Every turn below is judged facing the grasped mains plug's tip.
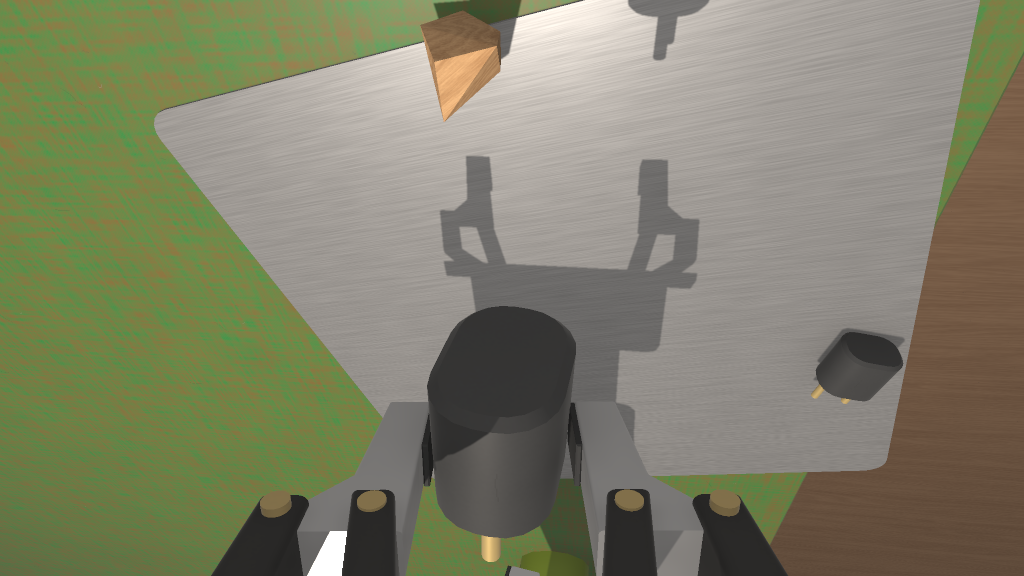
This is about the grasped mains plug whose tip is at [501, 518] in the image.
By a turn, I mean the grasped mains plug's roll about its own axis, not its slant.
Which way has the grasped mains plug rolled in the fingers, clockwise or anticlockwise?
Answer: anticlockwise

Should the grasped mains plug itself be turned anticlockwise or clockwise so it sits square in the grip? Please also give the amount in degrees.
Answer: clockwise, 14 degrees
